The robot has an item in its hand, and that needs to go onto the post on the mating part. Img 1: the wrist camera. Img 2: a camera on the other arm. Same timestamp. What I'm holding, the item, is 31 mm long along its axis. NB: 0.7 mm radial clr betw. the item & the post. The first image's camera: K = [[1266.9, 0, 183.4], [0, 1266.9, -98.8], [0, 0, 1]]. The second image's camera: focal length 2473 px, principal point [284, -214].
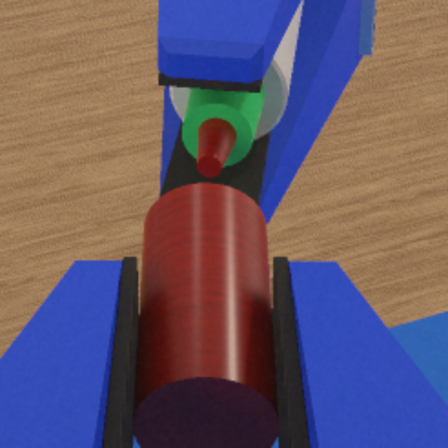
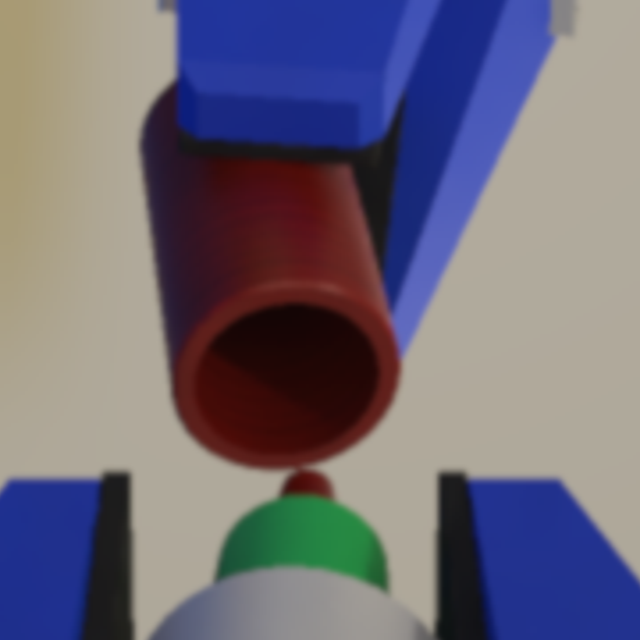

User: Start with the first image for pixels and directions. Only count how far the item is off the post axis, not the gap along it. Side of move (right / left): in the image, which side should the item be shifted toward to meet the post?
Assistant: Left
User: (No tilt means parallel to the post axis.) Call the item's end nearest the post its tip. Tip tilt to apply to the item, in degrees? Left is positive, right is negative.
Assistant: -10°
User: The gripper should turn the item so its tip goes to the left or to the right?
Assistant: So the tip goes to the right.
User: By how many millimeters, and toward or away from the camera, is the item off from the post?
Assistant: 2 mm away from the camera.
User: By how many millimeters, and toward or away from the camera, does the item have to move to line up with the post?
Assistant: 2 mm toward the camera.
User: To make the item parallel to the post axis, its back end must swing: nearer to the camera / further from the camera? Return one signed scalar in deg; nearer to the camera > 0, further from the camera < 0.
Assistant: 8
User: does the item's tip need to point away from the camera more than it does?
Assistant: yes
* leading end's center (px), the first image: [205, 228]
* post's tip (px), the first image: [209, 166]
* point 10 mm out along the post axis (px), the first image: [198, 206]
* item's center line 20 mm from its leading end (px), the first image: [205, 350]
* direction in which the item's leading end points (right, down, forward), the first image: [0.01, -0.49, 0.87]
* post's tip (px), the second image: [307, 492]
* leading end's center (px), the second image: [287, 380]
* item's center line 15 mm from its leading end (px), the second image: [261, 254]
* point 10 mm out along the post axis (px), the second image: [312, 411]
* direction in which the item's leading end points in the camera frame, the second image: [0.12, 0.41, -0.90]
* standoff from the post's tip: 12 mm
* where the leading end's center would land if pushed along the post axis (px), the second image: [279, 476]
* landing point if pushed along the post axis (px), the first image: [217, 178]
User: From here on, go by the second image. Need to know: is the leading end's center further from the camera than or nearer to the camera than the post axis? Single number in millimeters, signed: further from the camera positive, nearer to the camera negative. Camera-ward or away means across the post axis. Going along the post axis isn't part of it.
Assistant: -1
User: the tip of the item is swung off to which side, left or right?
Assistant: right
